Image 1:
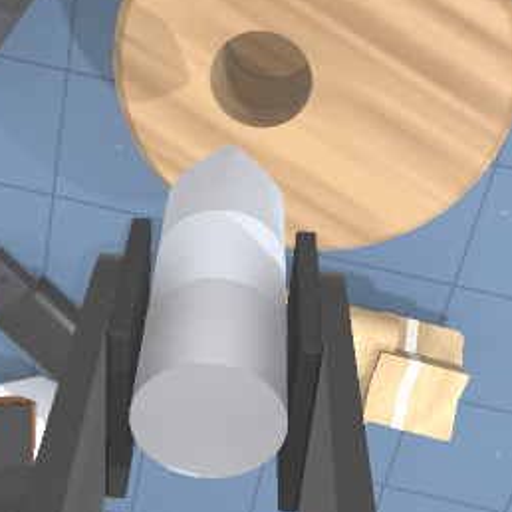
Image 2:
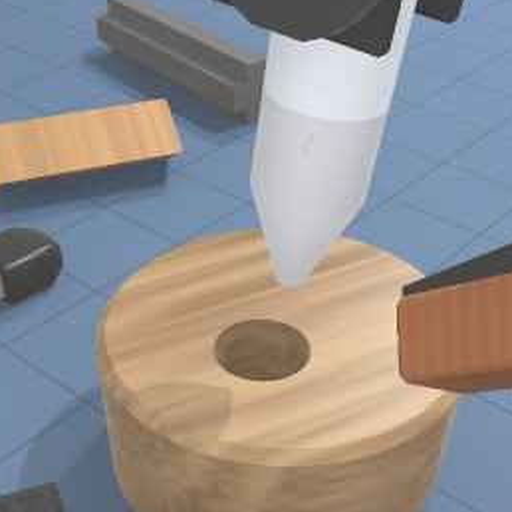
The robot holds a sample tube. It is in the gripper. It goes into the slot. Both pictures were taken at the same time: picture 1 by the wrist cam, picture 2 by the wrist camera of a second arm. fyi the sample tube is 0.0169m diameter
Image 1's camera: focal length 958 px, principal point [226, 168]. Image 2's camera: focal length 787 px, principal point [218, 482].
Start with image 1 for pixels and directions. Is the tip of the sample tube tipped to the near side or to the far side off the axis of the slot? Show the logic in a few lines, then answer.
Tip at [229, 156]
50 mm back along its center line: [211, 378]
If it were straight, that would be at [174, 347]
The difference has a component of 21.6 px to the far side
At about 7.18 px/mm, that's 21.6 / 7.18 = 3.0 mm
Its rear end leans asin(3.0 / 50) = 3° that way, so its tip points to the near side
Final answer: Near side
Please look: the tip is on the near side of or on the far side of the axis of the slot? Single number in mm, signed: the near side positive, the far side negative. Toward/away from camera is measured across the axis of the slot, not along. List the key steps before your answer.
Image 1: tip at [229, 156], slot at [260, 80]
Image 2: tip at [289, 279], slot at [261, 349]
Let g be the gap along the axis, d the offset away from image 1's camera, and s the offset to the right in image 1
s ≈ -1.5 mm
In image 1 it looks 12.7 mm out along the axis: 0.36 g + 0.93 d + 0.01 s = 12.7
In image 2 it looks 11.0 mm out along the axis: 0.78 g - 0.42 d + 0.46 s = 11.0
Solving: g = 18.5 mm, d = 6.5 mm
Final answer: -6.5
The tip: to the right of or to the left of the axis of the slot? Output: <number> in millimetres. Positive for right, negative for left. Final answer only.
-1.5
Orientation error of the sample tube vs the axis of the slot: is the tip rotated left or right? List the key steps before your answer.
Tip at [229, 156]
50 mm back along its center line: [211, 378]
If it were straight, that would be at [174, 347]
The difference has a component of 44.8 px right
At about 8.97 px/mm, that's 44.8 / 8.97 = 5.0 mm
Its rear end leans asin(5.0 / 50) = 6° that way, so its tip points left
Final answer: Left
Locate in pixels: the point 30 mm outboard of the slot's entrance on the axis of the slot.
[240, 153]
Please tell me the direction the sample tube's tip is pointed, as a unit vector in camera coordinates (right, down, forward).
[0.04, -0.51, 0.86]
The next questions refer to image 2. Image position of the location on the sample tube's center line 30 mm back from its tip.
[329, 81]
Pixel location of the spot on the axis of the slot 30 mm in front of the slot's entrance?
[268, 193]
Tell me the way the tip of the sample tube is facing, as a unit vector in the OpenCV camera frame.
[-0.11, 0.68, 0.72]
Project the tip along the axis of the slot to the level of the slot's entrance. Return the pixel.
[282, 369]
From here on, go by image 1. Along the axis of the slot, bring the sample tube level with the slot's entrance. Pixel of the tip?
[243, 111]
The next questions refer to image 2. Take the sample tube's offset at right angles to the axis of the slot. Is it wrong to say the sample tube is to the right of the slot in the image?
No
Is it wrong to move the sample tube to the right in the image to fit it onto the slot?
Yes
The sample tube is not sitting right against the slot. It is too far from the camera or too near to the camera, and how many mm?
Too near to the camera, by 5.4 mm.
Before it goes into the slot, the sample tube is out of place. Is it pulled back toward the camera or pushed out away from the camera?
Pulled back
